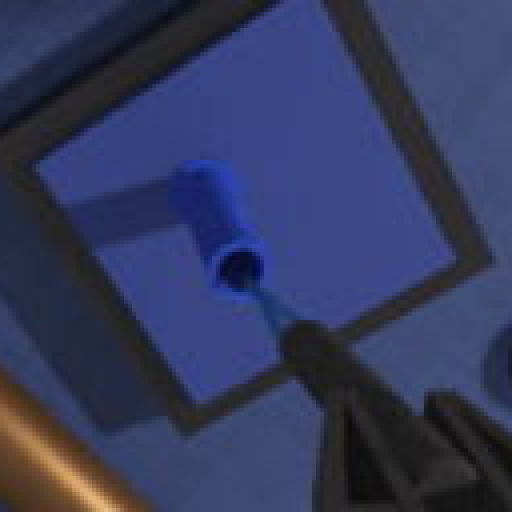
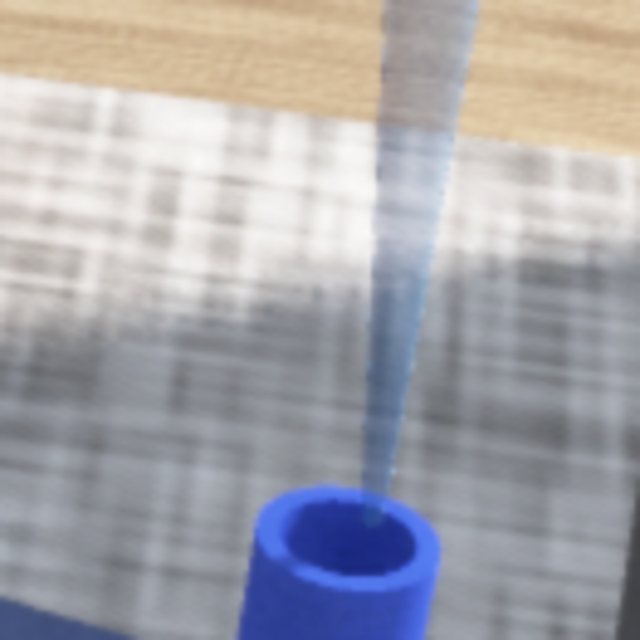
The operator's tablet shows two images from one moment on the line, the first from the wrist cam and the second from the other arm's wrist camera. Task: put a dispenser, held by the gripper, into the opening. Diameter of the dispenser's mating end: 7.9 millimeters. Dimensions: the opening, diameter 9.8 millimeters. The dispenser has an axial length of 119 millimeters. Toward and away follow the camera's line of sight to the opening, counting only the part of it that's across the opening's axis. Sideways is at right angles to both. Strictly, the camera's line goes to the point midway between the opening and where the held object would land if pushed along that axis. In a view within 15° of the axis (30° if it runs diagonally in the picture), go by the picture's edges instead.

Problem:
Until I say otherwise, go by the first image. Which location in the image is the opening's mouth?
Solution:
(240, 271)
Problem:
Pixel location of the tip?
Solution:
(246, 280)
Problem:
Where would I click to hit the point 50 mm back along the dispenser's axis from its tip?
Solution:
(302, 341)
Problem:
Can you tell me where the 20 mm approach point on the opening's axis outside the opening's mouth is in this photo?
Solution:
(257, 308)
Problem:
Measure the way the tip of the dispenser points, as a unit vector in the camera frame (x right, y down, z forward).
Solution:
[0.00, -0.33, 0.95]
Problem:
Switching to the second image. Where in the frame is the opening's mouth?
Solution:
(348, 537)
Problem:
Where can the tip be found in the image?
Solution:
(371, 521)
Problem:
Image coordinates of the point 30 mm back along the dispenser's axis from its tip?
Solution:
(418, 118)
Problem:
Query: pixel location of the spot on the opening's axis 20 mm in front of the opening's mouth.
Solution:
(392, 297)
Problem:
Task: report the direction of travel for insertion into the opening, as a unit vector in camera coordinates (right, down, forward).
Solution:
[-0.04, 0.83, 0.56]
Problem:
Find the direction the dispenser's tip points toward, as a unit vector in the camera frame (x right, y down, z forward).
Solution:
[-0.02, 0.91, 0.41]
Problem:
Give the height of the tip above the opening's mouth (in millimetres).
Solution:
2.2 mm
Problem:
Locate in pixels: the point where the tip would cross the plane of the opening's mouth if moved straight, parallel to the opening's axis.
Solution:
(366, 547)
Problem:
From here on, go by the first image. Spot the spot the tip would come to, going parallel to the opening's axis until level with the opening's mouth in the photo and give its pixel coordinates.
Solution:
(244, 276)
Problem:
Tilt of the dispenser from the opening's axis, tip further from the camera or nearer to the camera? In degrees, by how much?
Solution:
further, 9°
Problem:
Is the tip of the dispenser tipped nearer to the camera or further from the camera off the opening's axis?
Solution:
further
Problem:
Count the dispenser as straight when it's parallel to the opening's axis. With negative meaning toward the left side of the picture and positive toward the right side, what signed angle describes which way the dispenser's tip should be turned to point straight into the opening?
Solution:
+5°
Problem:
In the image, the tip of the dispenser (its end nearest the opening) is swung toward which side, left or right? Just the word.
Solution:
left
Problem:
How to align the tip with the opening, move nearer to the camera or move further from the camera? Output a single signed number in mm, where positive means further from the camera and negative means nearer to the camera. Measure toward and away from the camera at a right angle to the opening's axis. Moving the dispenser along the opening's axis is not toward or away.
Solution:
-1.6
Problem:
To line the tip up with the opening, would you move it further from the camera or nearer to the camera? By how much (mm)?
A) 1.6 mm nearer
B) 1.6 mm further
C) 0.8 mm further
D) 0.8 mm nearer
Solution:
A
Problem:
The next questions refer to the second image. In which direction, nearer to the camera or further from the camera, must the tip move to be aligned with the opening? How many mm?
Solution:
further, 0.8 mm
